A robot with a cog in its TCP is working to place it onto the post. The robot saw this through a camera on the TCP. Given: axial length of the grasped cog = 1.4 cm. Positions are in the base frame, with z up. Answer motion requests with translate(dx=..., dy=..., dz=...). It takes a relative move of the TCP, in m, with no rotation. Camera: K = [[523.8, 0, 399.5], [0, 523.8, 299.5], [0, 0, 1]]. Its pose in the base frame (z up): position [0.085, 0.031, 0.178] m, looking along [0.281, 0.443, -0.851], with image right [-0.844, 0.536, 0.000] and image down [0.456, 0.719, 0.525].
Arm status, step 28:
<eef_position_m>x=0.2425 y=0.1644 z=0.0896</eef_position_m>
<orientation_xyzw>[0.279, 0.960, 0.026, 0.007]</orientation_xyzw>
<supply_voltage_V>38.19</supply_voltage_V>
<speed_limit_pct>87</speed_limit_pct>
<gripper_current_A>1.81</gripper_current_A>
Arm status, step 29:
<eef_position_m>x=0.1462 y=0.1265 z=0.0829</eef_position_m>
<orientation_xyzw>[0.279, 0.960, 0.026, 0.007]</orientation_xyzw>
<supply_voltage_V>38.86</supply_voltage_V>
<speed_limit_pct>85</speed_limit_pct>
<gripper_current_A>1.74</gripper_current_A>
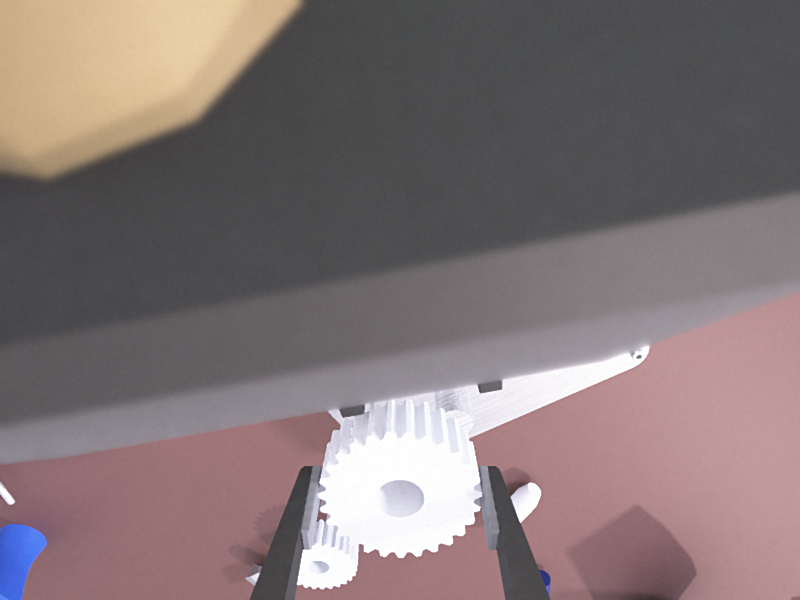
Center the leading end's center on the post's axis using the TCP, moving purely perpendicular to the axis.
translate(dx=-0.0103, dy=0.0171, dz=0.0000)
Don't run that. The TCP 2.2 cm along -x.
translate(dx=-0.0220, dy=0.0000, dz=0.0000)
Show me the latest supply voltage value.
38.86 V
